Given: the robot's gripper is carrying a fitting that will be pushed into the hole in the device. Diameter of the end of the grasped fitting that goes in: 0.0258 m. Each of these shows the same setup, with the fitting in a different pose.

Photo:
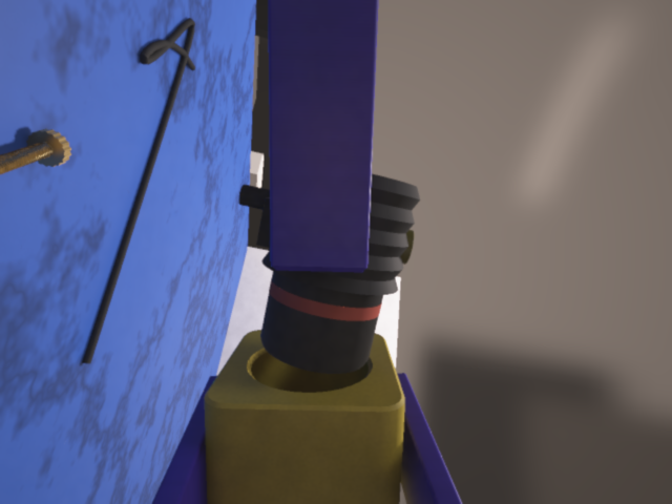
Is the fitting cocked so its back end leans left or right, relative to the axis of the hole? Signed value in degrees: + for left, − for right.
-11
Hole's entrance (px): (310, 361)

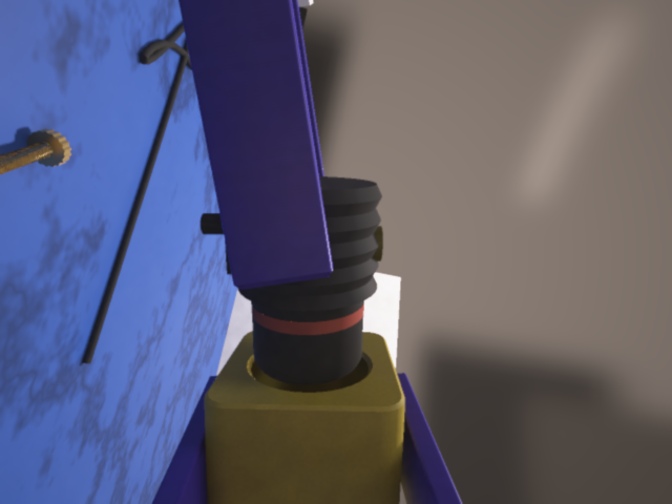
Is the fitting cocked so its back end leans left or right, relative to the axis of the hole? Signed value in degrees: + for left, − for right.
+1
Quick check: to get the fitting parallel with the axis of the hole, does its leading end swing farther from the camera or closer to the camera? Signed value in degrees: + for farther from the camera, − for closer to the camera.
-7
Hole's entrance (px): (310, 361)

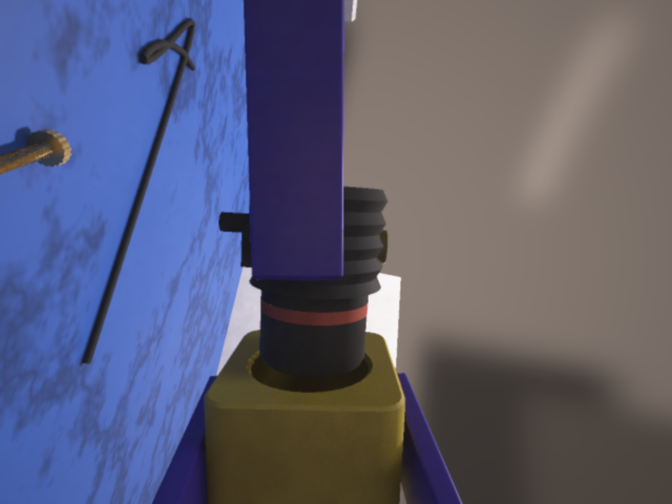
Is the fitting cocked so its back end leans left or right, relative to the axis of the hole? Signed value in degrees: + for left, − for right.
-2
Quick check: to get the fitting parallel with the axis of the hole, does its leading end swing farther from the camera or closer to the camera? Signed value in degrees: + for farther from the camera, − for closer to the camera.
0
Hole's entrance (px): (310, 361)

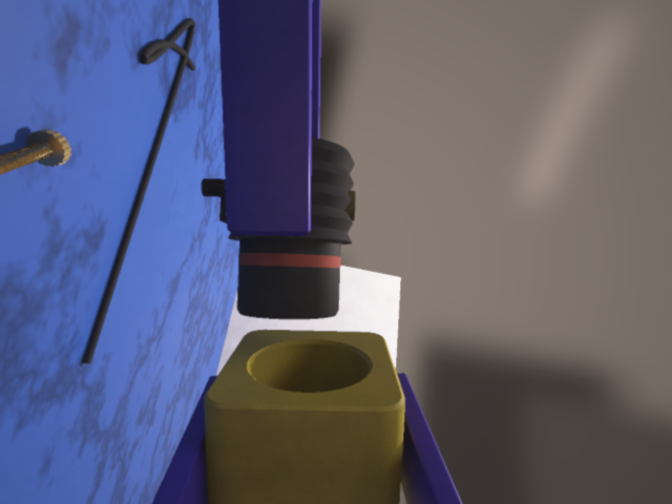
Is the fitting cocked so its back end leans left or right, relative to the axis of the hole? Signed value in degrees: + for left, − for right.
-1
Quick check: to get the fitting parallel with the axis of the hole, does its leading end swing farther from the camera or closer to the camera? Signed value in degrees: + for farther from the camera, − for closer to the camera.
+11
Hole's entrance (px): (310, 361)

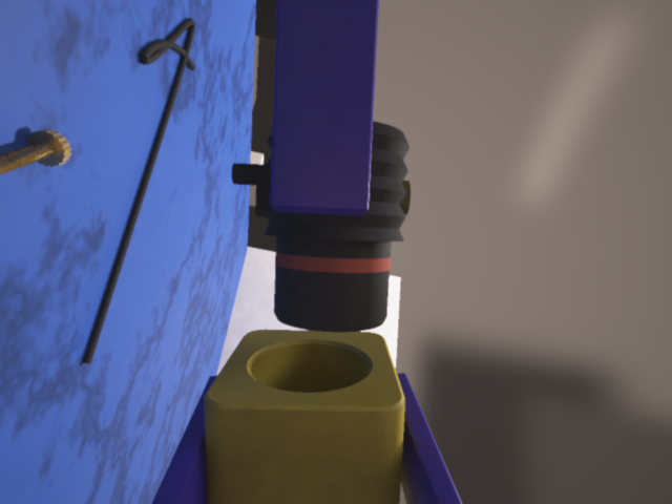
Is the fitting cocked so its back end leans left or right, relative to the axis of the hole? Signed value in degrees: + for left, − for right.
-1
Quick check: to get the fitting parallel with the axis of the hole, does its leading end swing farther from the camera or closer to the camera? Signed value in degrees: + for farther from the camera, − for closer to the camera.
+5
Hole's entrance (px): (310, 361)

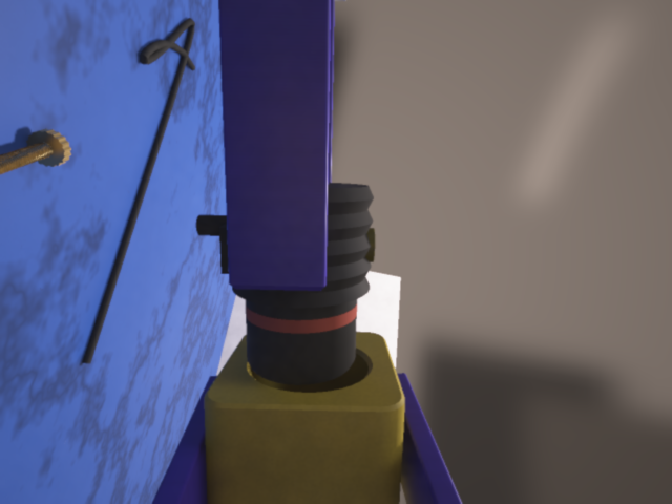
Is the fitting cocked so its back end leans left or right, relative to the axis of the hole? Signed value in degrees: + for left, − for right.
0
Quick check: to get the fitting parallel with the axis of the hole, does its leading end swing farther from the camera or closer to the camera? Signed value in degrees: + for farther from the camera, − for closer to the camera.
-4
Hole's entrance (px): (310, 361)

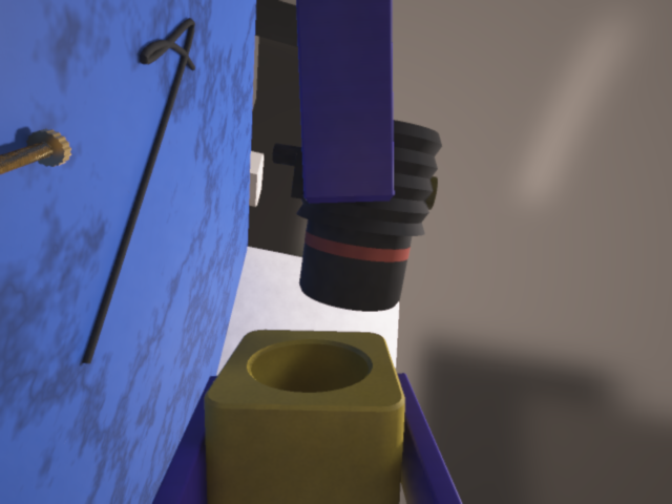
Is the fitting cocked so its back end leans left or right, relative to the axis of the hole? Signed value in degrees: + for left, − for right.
-7
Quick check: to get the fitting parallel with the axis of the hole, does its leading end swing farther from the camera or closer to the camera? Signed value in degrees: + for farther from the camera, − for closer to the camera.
-3
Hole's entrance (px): (310, 361)

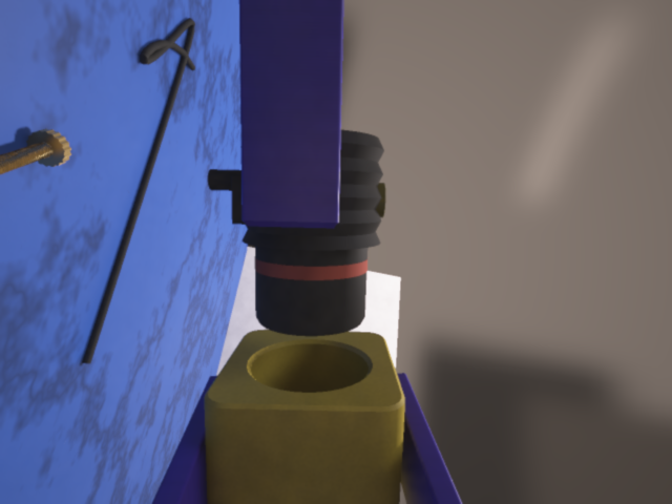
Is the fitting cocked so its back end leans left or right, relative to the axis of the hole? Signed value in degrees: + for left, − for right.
0
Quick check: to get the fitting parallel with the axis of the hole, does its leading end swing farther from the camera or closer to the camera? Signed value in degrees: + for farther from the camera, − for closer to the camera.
0
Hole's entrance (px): (310, 361)
